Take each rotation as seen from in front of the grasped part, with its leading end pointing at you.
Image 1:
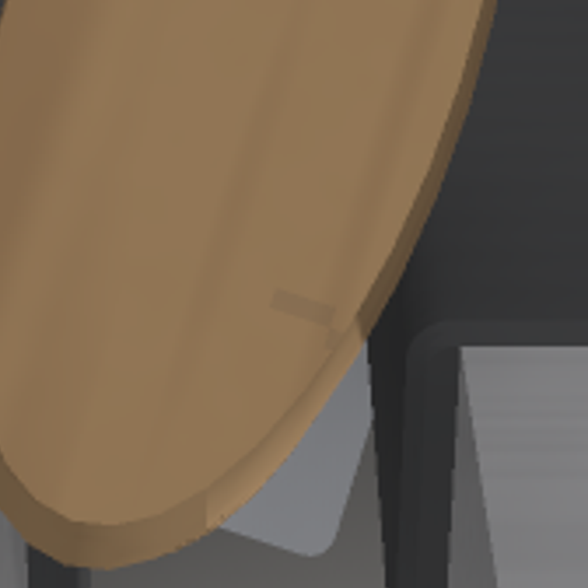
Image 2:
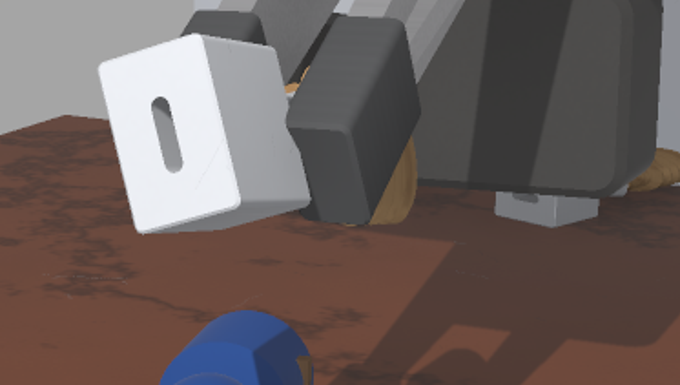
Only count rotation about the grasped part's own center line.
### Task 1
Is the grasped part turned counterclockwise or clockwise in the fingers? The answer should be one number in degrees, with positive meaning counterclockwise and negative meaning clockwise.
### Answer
18

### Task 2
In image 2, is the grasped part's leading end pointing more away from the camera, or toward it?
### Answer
toward

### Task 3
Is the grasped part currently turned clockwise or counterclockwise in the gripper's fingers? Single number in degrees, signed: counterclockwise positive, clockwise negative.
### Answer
18
